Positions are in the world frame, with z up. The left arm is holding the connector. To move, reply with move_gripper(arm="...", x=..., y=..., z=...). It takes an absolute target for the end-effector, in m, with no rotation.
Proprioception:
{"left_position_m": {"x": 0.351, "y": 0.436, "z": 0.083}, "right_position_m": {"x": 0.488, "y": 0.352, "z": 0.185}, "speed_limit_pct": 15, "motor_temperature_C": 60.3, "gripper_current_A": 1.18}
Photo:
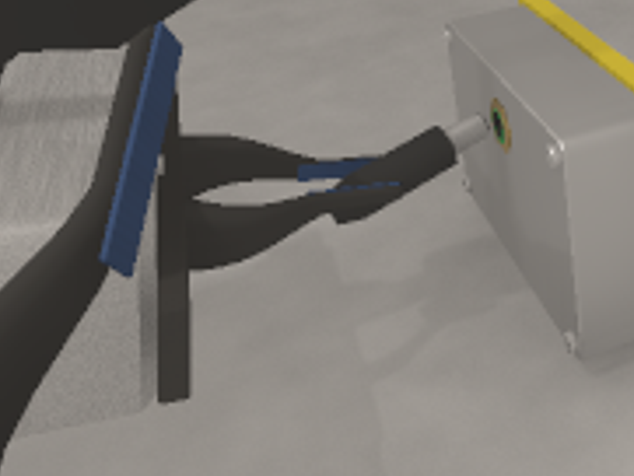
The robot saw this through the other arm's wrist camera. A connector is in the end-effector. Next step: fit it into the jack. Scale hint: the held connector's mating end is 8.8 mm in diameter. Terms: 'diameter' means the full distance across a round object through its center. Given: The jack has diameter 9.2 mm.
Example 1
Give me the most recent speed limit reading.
15%
